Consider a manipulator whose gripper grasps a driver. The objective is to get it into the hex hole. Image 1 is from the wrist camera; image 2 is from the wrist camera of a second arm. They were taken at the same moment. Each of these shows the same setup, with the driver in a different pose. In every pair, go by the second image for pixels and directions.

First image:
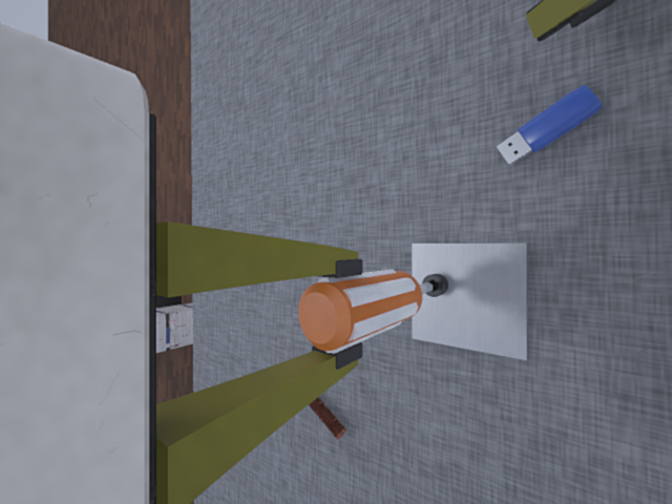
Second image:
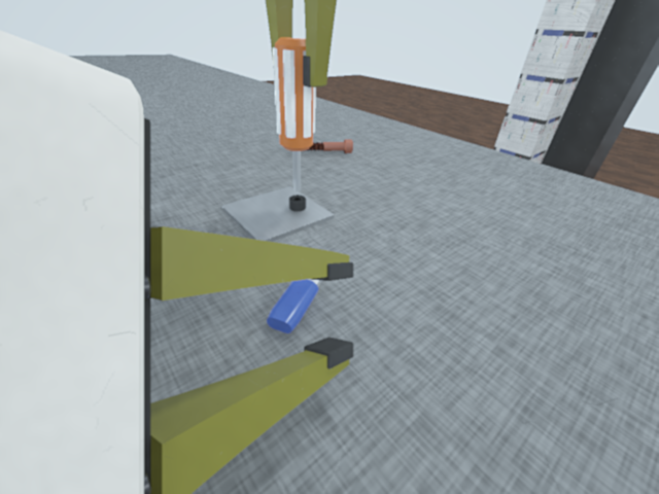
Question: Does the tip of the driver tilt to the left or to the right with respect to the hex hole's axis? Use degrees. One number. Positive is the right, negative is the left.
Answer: 0

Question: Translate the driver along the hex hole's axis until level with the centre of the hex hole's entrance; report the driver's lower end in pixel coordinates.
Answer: (297, 198)

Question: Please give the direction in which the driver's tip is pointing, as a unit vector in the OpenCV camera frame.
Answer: [-0.04, 0.81, 0.58]

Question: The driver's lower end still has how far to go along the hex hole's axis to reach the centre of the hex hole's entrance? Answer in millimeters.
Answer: 6.8 mm

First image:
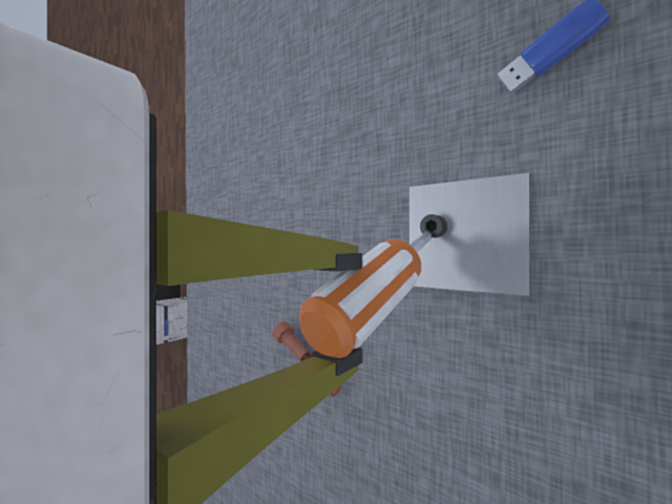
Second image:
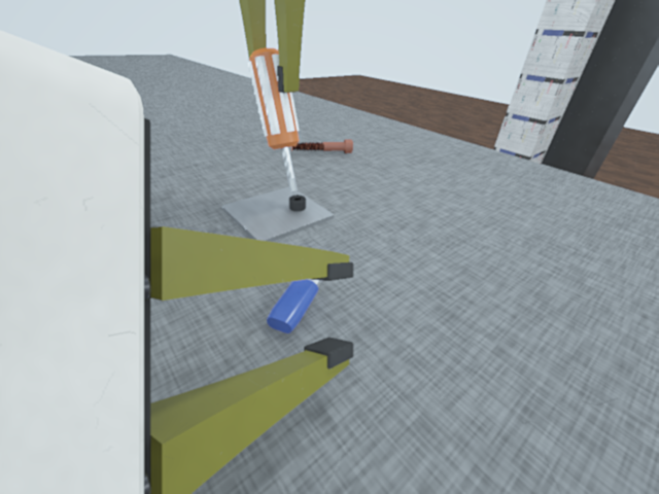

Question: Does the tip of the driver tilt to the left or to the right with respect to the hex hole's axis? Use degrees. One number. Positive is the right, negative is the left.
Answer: 11

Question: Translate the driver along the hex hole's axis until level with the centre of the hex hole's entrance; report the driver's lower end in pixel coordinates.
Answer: (294, 195)

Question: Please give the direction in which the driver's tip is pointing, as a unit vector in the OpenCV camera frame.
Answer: [0.17, 0.93, 0.31]

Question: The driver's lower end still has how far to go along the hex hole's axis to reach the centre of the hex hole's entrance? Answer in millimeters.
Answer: 3.4 mm

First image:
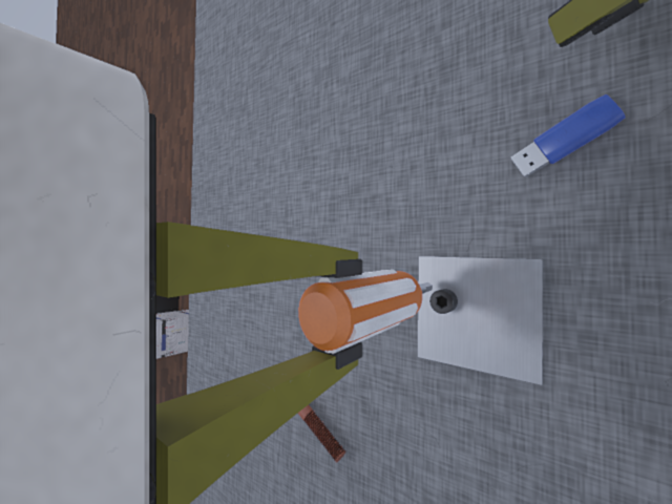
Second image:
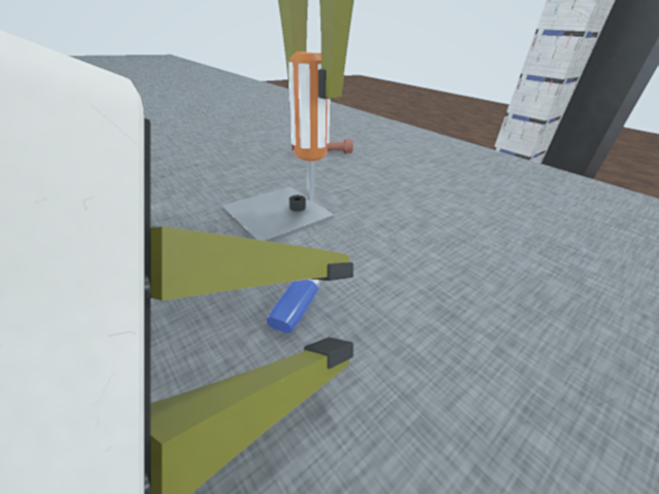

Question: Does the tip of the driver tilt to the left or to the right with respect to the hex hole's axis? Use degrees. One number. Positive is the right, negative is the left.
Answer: 1

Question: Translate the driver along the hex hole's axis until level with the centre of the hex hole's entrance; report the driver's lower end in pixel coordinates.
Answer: (311, 199)

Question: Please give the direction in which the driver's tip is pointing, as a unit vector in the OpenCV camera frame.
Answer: [-0.02, 0.83, 0.56]

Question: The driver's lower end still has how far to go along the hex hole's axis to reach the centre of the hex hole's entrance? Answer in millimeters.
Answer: 0.2 mm

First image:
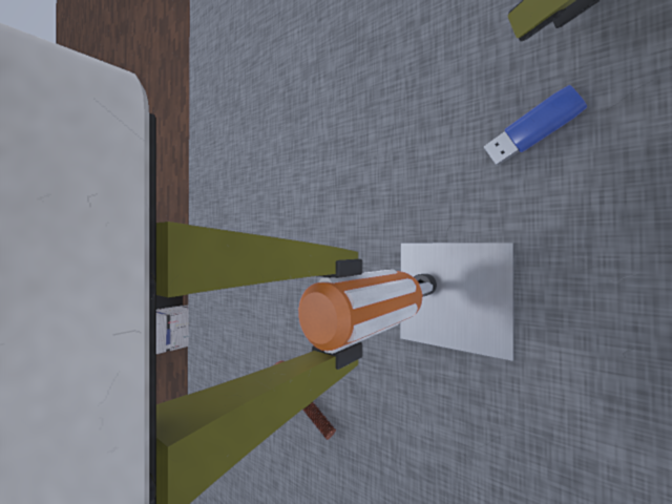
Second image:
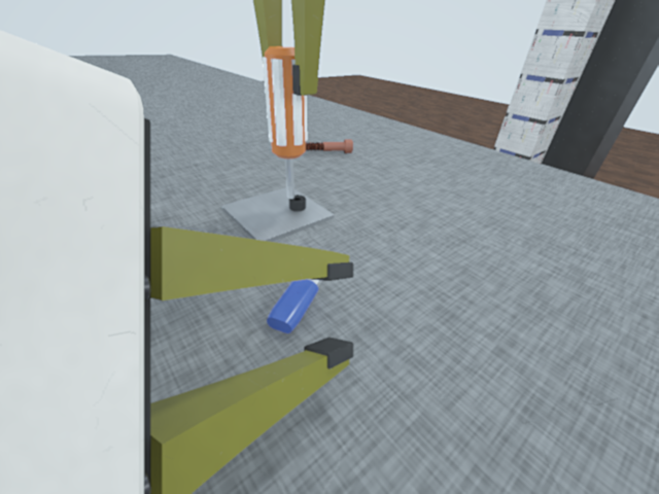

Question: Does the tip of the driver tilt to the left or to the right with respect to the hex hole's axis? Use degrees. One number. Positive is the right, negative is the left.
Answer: 1

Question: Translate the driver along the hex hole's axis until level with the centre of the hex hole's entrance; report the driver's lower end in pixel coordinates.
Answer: (291, 200)

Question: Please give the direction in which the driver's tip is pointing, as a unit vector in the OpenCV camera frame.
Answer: [-0.03, 0.81, 0.58]

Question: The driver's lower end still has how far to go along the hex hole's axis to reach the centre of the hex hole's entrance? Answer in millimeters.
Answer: 2.4 mm
